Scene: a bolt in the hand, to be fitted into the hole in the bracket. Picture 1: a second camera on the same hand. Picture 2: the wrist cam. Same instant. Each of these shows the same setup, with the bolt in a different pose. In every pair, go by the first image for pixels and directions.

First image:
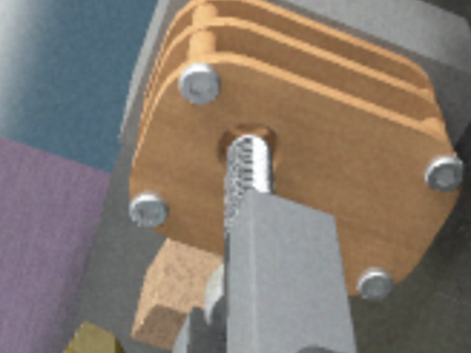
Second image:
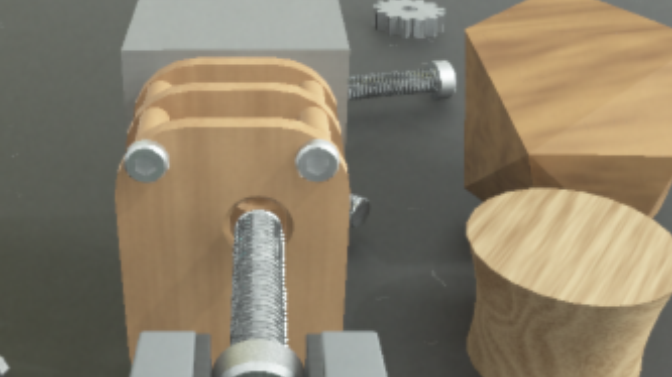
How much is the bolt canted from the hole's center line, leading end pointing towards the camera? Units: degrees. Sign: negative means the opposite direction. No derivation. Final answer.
0.0
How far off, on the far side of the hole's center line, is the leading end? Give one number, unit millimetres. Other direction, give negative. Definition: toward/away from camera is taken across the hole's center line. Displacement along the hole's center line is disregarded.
0.0
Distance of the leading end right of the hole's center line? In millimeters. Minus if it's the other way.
0.0
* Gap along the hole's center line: 1.0 mm

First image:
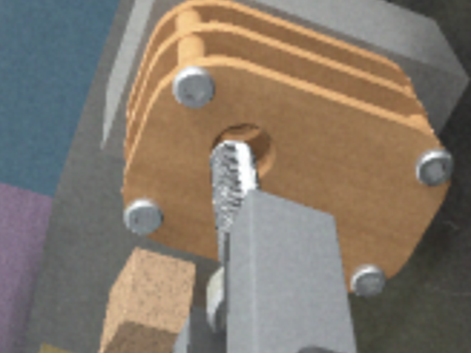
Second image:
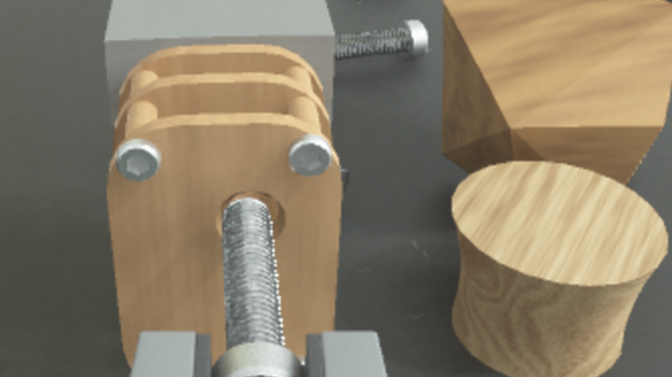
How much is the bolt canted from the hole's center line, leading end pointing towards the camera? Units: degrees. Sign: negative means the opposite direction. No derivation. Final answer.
0.0
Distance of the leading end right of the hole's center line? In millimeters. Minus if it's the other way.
-2.0
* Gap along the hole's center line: 1.8 mm

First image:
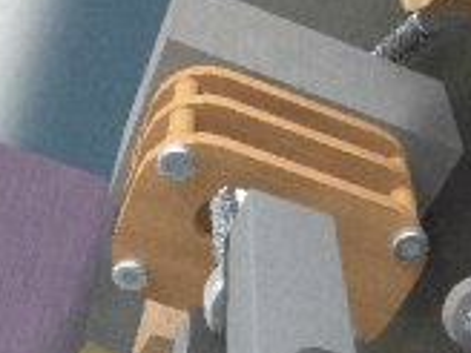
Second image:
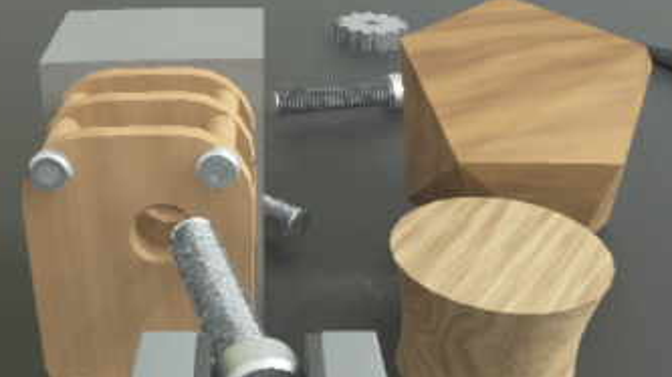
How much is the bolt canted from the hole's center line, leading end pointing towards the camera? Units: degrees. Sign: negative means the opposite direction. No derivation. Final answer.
-14.6
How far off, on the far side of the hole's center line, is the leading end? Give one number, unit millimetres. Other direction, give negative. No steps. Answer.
-4.8
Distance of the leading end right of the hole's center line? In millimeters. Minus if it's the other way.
+1.0
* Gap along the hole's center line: 2.2 mm

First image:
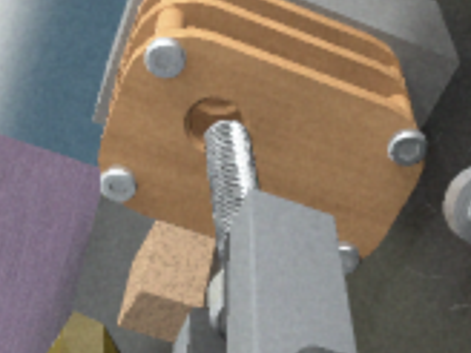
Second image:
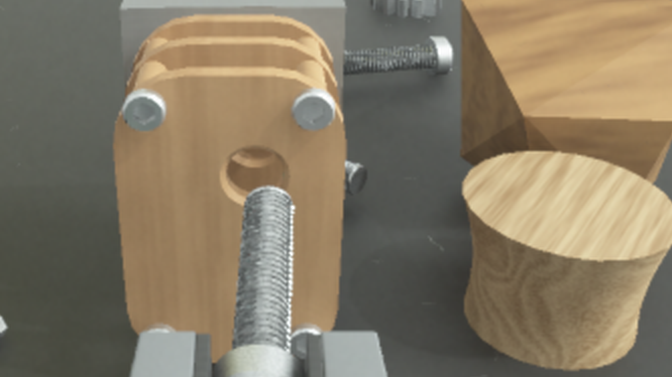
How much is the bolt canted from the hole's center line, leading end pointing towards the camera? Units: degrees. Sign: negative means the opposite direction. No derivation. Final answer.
+4.6
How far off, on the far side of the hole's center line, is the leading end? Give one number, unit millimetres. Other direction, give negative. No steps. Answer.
-1.6
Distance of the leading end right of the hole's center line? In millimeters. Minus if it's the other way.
+2.0
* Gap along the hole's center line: 7.0 mm

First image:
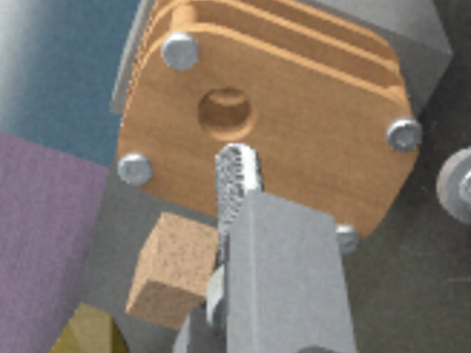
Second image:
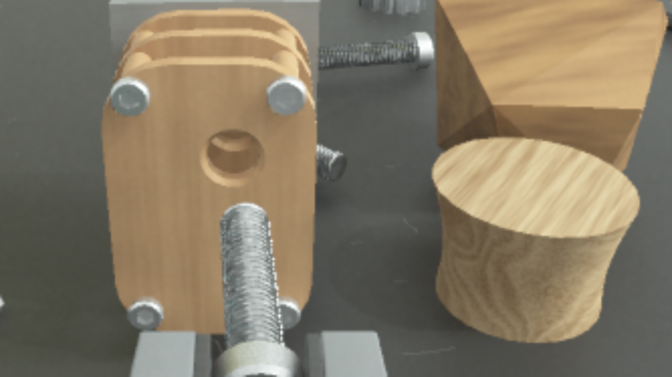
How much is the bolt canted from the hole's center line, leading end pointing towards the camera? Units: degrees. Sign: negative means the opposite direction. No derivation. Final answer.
-2.2
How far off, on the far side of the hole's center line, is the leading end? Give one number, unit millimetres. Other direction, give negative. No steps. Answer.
-1.6
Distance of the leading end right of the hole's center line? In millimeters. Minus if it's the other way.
+2.2
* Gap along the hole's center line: 20.2 mm

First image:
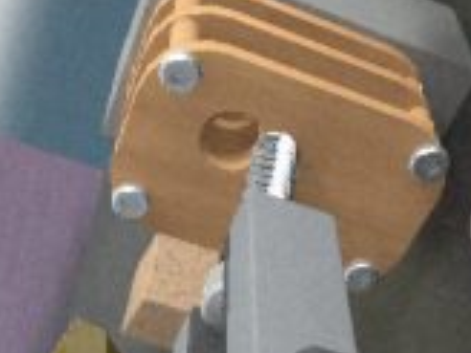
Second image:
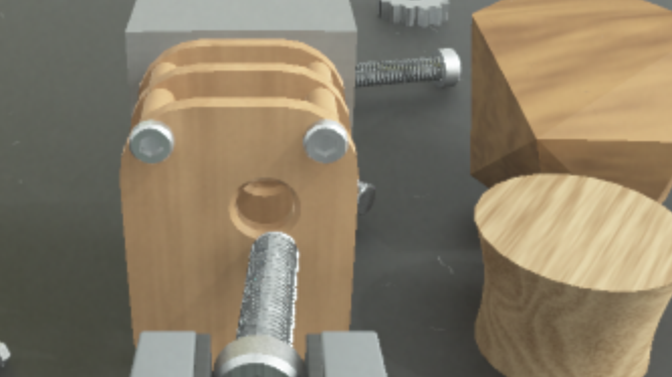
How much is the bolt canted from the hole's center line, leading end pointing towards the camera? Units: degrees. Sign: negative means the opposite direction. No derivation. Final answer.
+0.8
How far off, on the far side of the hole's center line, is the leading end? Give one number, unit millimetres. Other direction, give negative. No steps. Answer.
+1.6
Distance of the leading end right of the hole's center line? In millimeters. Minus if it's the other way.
+7.7
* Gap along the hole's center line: 0.6 mm
